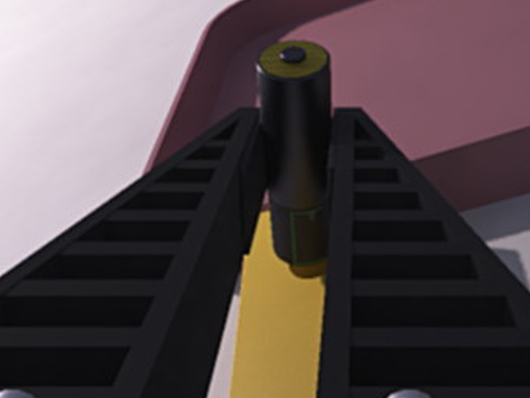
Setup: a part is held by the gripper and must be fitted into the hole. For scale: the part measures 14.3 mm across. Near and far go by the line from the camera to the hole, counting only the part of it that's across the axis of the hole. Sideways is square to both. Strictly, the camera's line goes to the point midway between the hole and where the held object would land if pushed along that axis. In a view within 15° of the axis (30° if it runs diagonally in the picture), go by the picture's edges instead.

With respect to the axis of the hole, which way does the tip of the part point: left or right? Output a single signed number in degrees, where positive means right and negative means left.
-19.2
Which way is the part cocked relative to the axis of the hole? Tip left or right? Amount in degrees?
Left, 19.2 deg
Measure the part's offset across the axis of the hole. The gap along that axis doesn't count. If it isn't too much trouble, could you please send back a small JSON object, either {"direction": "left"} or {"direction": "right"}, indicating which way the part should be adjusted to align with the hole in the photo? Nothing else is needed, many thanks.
{"direction": "right"}
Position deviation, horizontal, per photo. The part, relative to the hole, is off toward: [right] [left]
Left
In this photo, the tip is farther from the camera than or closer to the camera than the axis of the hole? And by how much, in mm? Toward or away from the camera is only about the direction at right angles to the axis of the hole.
Closer, 0.1 mm
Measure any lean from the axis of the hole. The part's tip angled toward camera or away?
away
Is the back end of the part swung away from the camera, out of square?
No
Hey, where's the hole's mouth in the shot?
(318, 251)
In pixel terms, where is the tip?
(303, 242)
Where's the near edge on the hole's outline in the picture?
(330, 271)
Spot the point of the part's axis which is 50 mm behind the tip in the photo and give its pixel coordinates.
(293, 58)
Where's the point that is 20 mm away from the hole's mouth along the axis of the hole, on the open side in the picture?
(281, 190)
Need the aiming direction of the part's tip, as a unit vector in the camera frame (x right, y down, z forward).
[0.00, 0.86, 0.52]
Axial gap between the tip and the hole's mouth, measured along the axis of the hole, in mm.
4.6 mm
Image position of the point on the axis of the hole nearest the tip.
(310, 238)
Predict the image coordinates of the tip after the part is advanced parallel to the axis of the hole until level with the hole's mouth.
(312, 256)
